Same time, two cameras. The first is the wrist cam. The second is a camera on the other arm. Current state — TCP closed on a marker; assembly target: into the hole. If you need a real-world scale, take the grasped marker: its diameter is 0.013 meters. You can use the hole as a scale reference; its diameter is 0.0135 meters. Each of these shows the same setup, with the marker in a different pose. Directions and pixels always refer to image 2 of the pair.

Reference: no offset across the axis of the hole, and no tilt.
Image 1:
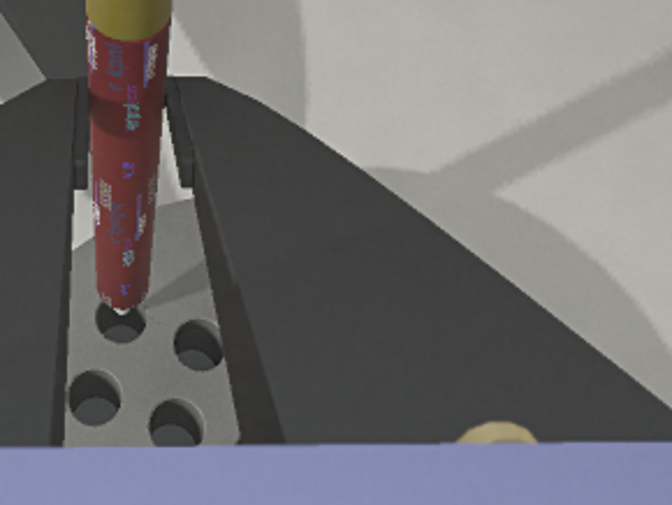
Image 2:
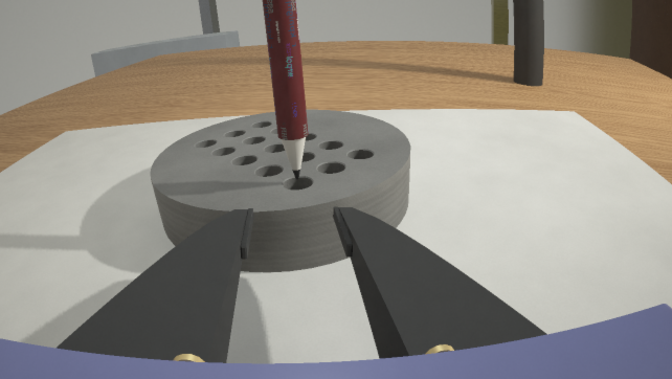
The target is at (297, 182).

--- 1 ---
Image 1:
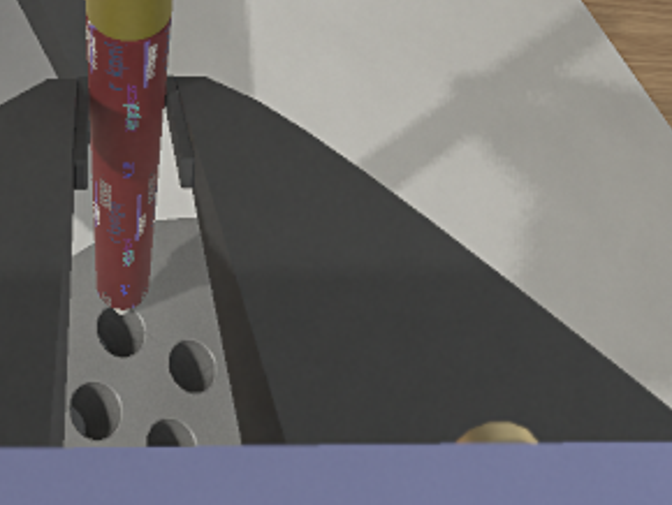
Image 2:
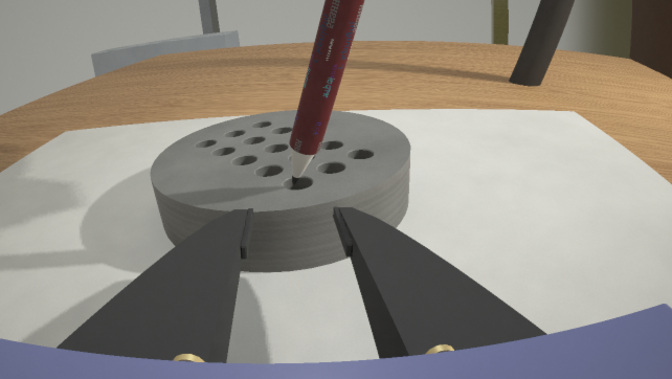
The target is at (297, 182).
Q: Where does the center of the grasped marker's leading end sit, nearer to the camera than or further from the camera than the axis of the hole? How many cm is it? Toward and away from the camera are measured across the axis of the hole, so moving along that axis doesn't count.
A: Nearer, 0.33 cm
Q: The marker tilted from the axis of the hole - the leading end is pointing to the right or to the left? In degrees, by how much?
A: Left, 17°

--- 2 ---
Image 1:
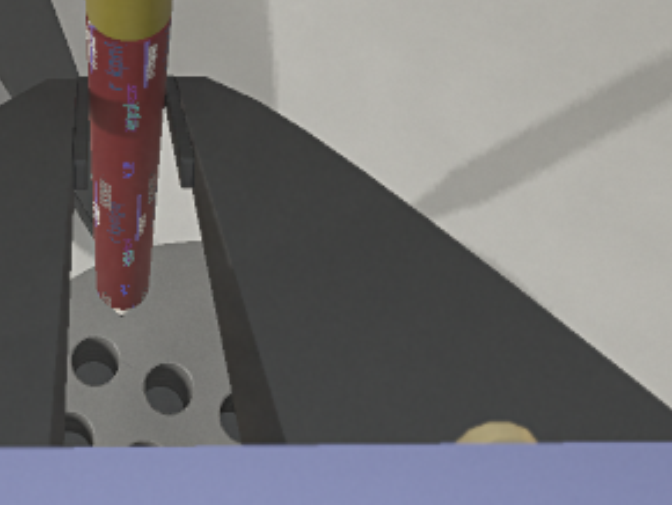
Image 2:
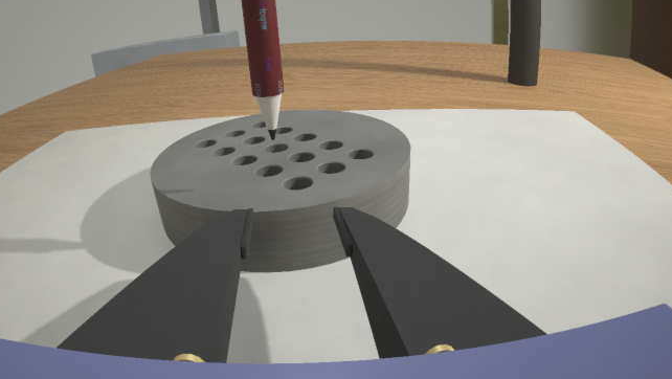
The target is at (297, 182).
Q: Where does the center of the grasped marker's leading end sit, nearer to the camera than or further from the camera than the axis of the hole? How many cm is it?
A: Nearer, 0.12 cm
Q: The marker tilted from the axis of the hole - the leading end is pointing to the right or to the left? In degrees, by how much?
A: Left, 1°

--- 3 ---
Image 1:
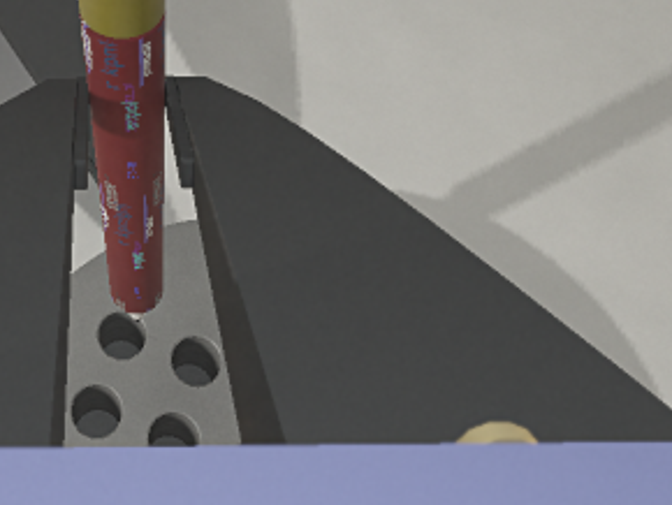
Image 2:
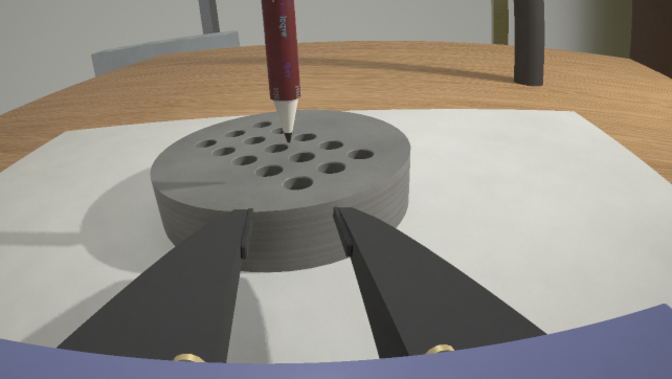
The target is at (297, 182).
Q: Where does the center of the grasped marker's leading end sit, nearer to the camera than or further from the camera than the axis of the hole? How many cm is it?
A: Further, 0.40 cm
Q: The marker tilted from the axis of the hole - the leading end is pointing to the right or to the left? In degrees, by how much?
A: Left, 2°

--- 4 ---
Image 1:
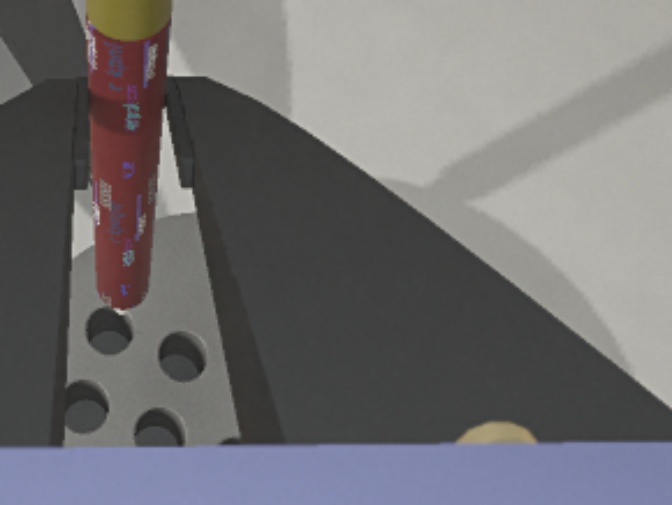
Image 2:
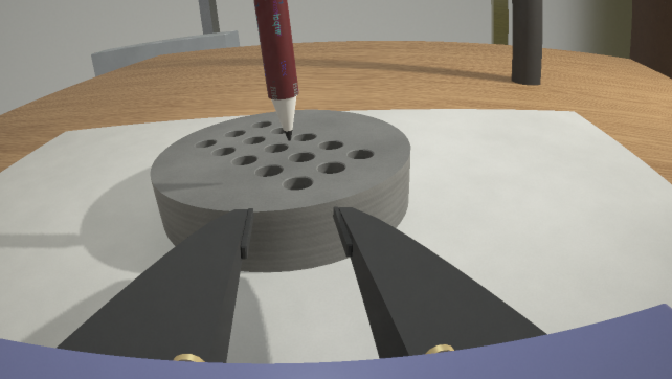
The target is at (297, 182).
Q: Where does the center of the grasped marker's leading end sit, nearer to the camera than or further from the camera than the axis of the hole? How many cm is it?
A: Further, 0.29 cm
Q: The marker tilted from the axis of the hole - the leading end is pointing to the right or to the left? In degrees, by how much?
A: Right, 1°
